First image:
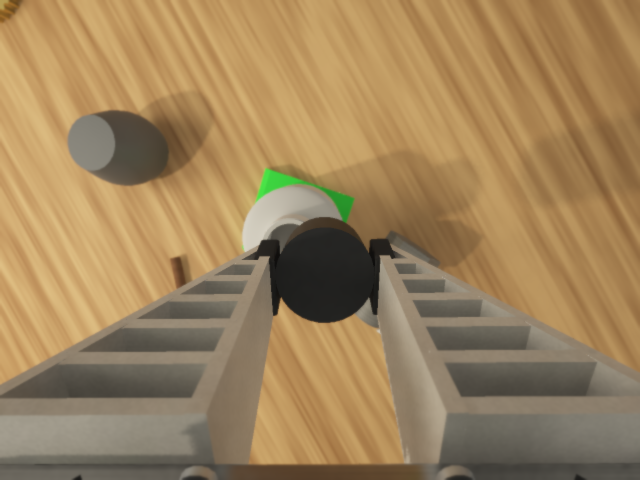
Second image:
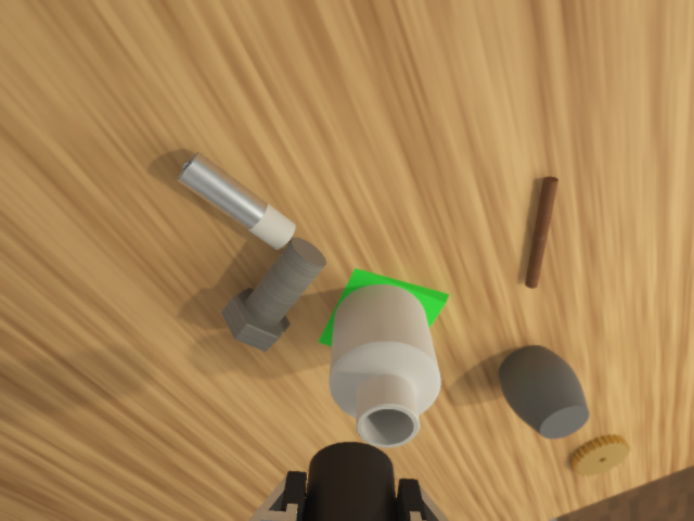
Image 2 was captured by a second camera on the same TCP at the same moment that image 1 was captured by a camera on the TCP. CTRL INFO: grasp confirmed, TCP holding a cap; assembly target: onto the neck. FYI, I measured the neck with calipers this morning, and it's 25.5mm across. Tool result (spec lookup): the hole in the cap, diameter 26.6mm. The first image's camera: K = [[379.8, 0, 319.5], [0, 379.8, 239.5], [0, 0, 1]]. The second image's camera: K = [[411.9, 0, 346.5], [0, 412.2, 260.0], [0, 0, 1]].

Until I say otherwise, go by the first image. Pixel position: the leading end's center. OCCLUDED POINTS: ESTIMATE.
(324, 256)
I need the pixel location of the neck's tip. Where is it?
(290, 247)
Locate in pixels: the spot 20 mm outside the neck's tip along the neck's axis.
(285, 258)
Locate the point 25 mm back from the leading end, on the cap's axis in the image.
(324, 274)
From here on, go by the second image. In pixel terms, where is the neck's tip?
(387, 427)
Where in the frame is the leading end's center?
(351, 469)
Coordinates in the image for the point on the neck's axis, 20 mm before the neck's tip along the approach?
(391, 473)
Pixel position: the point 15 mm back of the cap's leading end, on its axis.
(350, 511)
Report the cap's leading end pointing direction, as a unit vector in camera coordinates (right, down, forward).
[0.02, -0.47, 0.88]
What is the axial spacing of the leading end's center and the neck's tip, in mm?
19.3 mm
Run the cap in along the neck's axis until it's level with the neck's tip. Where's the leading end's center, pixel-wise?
(351, 425)
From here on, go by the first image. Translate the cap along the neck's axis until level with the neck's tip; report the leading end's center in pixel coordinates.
(324, 247)
